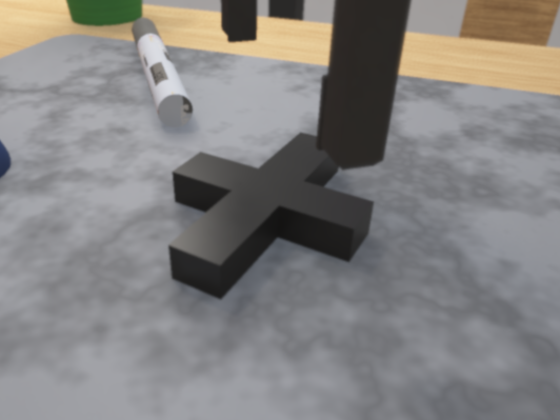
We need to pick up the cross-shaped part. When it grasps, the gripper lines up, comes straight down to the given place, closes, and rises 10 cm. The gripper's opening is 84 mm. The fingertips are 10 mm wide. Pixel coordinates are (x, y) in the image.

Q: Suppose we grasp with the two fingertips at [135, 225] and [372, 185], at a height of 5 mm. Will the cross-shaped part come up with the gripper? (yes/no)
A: yes
